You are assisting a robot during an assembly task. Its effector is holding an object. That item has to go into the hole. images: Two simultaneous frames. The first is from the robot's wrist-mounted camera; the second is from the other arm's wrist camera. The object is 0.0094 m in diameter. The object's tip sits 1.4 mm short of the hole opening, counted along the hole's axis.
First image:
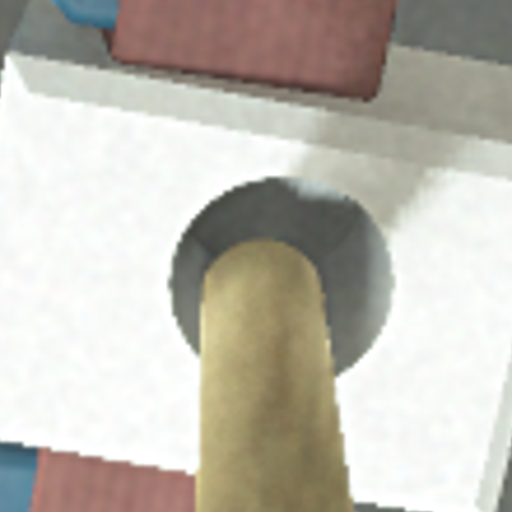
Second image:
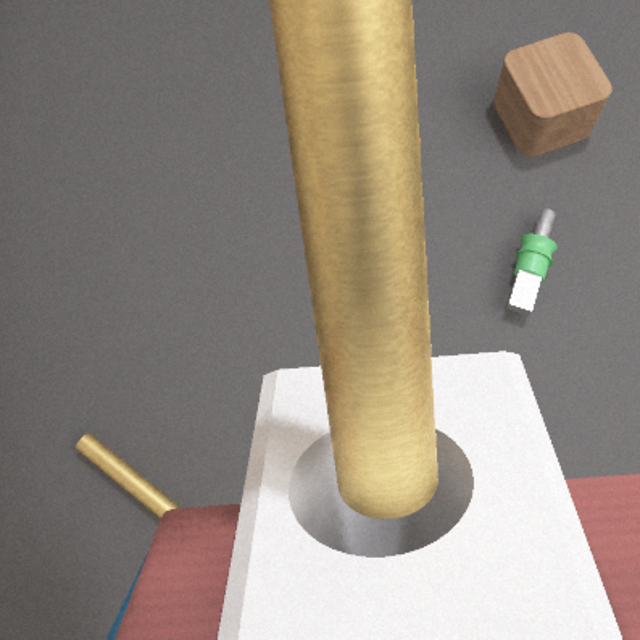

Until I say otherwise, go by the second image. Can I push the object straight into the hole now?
Yes. It's lined up and straight, so guide it straight in.
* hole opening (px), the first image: [281, 285]
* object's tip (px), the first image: [261, 297]
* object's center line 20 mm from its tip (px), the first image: [267, 390]
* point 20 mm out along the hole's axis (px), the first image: [291, 377]
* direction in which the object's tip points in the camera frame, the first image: [-0.01, -0.26, 0.96]
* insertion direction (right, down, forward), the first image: [-0.01, -0.26, 0.96]
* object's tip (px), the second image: [387, 479]
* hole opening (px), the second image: [380, 479]
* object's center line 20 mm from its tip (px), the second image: [369, 295]
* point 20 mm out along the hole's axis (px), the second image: [361, 301]
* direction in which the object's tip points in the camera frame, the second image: [0.09, 0.89, 0.45]
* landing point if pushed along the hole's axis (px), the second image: [388, 490]
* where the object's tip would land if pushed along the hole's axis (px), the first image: [261, 291]
